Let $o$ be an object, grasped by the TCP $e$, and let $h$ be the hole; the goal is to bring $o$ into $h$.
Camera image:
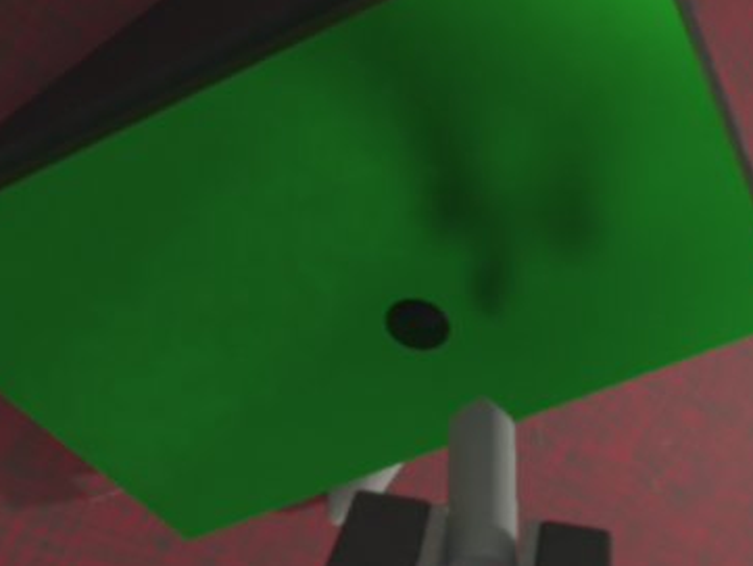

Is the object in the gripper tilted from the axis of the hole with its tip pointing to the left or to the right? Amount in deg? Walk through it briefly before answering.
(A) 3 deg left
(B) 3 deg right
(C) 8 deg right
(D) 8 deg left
Tip at [481, 403]
30 mm back along its center line: [480, 550]
If it were straight, that would be at [467, 549]
The difference has a component of 13.0 px to the right
At about 7.51 px/mm, that's 13.0 / 7.51 = 1.7 mm
Its rear end leans asin(1.7 / 30) = 3° that way, so its tip points to the left
Final answer: A
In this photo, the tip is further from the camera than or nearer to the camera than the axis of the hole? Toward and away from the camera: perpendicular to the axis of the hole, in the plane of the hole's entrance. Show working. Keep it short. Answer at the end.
Tip at [481, 403], hole at [417, 325]
Gap along the axis ≈ 11.7 mm
Pushed straight in, it lands at [486, 355]
Its miss has a component of 17.0 px further from the camera
Scale that way ≈ 5.02 px/mm
Offset = 17.0 / 5.02 = 3.4 mm
Final answer: Further
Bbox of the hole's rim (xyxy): [384, 298, 450, 350]
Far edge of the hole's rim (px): [415, 349]
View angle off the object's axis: 41 deg
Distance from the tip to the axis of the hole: 11.6 mm
